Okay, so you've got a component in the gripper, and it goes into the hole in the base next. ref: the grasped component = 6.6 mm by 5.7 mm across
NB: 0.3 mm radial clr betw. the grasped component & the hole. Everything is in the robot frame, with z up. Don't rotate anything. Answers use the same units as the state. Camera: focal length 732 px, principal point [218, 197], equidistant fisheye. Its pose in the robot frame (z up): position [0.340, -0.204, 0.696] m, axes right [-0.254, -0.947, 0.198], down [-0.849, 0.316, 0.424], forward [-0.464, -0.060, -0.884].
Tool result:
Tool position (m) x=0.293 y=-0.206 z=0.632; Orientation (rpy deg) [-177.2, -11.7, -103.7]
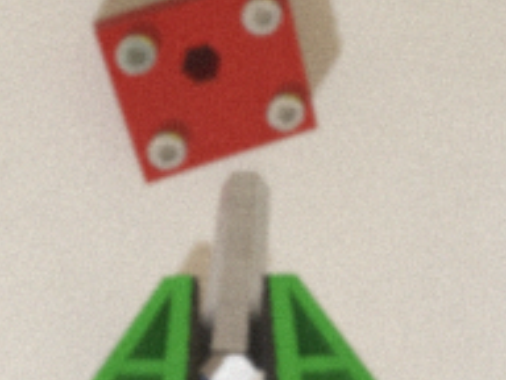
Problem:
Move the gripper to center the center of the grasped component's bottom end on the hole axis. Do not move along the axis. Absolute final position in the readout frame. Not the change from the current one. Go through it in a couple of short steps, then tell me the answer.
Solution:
Now at x=0.293 y=-0.206 z=0.632
Move by x=0.008 y=-0.002 z=0.000
x: 0.293 + 0.008 = 0.301
y: -0.206 - 0.002 = -0.208
z: 0.632 + 0.000 = 0.632
Final answer: x=0.301 y=-0.208 z=0.632
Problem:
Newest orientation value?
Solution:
[-177.2, -11.7, -103.7]
